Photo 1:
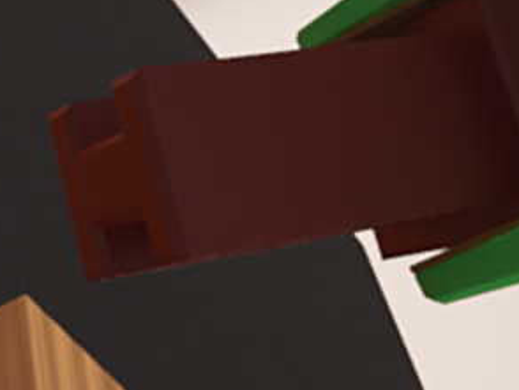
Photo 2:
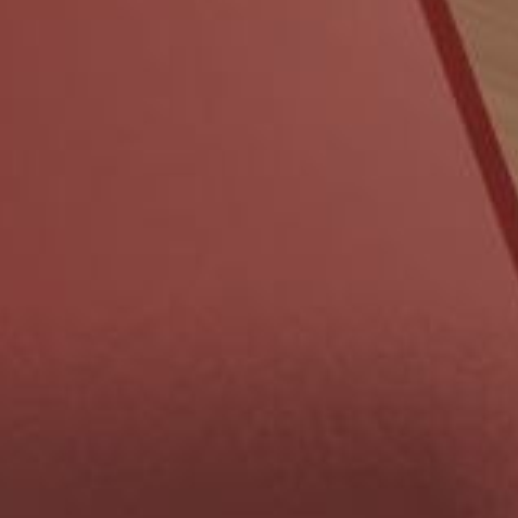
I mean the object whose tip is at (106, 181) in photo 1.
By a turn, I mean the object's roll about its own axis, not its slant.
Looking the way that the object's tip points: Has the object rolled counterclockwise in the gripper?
Yes
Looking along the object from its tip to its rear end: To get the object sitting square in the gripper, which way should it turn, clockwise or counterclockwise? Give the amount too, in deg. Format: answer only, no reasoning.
18° counterclockwise
